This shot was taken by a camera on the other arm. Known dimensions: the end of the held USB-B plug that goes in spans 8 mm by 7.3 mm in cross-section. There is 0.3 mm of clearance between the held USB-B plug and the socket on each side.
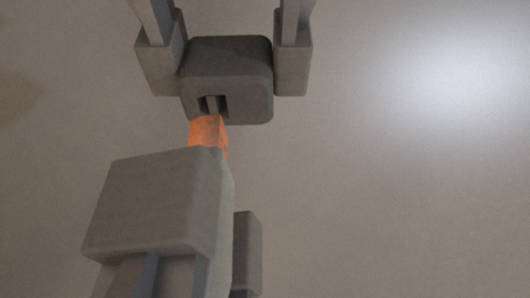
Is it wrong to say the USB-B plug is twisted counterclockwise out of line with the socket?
No

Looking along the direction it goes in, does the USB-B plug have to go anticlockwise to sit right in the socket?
No
